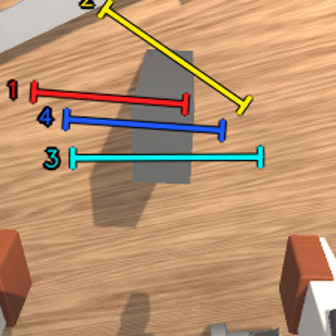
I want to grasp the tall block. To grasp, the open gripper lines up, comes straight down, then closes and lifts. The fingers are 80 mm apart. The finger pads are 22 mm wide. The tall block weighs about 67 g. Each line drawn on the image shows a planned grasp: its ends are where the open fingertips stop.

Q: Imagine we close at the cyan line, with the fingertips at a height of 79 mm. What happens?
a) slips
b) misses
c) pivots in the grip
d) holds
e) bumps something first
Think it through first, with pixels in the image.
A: Open fingertips: (72, 158) and (260, 157)
Way in: clear.
Between the pads: nothing. They close 7 mm short of it.
Answer: b
